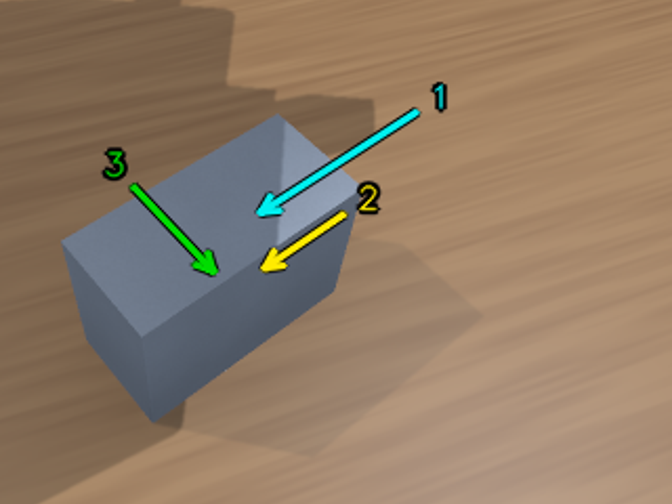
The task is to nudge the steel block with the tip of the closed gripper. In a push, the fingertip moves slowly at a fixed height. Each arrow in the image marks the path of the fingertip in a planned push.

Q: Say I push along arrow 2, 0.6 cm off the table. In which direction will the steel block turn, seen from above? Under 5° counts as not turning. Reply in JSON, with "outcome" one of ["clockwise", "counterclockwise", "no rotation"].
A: {"outcome": "no rotation"}

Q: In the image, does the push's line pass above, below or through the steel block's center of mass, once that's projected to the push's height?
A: Through it

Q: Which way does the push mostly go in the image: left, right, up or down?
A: left

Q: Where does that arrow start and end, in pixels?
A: From (343, 214) to (264, 268)
